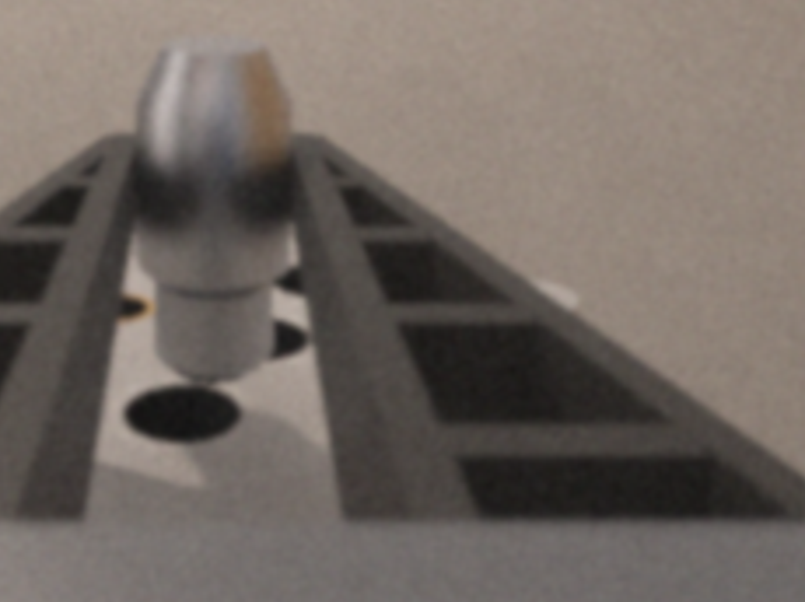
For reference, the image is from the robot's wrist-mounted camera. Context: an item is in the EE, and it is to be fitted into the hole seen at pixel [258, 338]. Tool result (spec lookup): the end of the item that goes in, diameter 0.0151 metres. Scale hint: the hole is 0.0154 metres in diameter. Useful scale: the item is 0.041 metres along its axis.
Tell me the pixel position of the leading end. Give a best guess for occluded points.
(212, 364)
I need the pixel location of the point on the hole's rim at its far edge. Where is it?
(257, 315)
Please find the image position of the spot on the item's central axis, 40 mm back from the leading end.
(213, 55)
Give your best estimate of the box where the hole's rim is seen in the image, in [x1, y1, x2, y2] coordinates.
[206, 316, 310, 362]
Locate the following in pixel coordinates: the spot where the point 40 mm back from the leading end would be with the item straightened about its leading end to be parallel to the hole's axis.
(213, 55)
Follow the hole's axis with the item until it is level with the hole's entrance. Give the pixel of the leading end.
(212, 410)
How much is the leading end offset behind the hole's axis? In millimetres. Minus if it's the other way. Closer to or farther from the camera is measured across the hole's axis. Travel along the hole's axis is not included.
-20.9
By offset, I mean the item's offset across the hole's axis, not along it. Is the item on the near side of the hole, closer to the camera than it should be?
Yes
